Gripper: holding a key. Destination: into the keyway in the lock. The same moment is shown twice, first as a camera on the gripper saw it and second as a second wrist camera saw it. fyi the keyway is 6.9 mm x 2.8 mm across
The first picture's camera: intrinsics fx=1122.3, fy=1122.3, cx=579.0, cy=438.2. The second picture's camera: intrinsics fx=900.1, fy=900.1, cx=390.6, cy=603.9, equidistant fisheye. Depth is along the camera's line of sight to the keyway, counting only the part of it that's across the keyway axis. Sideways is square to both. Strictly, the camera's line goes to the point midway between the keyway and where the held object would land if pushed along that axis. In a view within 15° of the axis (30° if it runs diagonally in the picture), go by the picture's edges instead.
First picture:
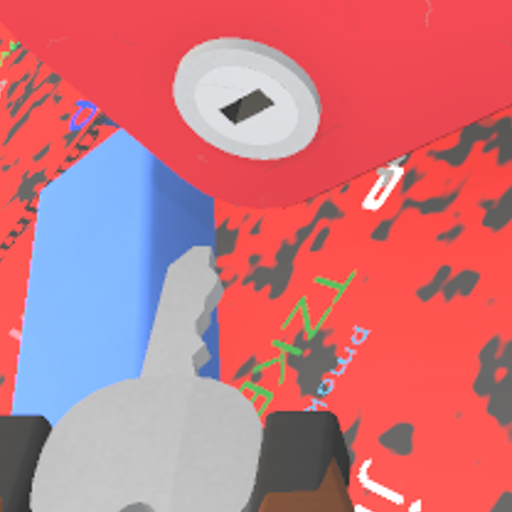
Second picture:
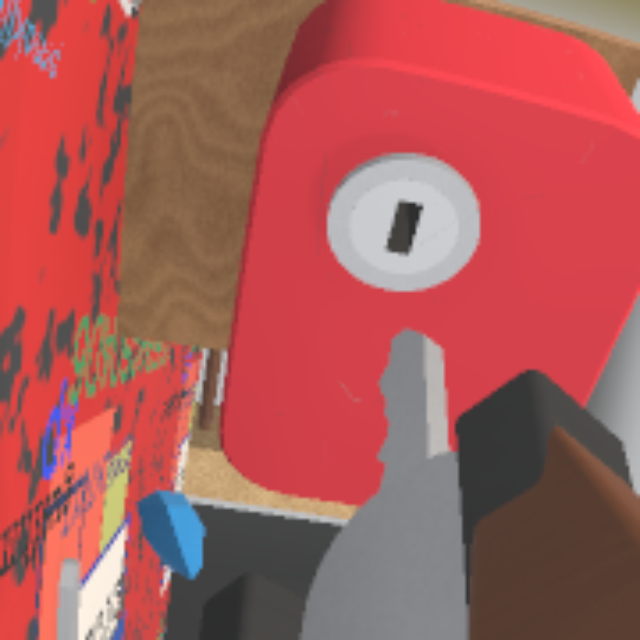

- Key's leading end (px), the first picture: (205, 253)
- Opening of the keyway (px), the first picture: (246, 106)
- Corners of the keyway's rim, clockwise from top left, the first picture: (218, 109), (259, 88), (275, 104), (235, 125)
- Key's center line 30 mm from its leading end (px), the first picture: (152, 478)
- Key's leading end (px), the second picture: (407, 341)
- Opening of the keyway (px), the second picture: (403, 228)
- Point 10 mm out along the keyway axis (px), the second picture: (404, 272)
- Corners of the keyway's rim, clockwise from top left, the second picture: (398, 199), (423, 205), (408, 255), (385, 250)
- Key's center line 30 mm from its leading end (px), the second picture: (412, 608)
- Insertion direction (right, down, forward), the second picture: [0.00, -0.79, 0.61]
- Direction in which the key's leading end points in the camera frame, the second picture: [0.00, -0.82, 0.57]
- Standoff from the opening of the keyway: 23.7 mm
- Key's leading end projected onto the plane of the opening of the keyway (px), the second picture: (405, 222)
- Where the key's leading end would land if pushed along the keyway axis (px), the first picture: (242, 109)

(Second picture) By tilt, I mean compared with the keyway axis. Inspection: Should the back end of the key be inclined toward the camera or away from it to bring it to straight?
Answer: The back end should be inclined 3° toward the camera.

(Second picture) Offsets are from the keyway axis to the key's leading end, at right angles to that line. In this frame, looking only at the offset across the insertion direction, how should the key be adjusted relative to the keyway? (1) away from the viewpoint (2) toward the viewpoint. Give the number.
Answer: 1

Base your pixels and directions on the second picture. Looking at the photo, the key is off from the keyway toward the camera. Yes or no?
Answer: Yes

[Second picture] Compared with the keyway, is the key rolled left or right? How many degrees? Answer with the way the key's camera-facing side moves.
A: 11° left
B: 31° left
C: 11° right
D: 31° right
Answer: D

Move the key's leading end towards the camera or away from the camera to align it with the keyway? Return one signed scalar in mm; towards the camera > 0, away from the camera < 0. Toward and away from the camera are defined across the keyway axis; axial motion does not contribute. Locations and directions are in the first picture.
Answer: 0.6

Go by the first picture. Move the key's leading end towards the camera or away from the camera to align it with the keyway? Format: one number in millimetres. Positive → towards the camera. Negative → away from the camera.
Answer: 0.6

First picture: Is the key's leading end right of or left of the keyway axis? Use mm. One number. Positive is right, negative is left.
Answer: -0.4
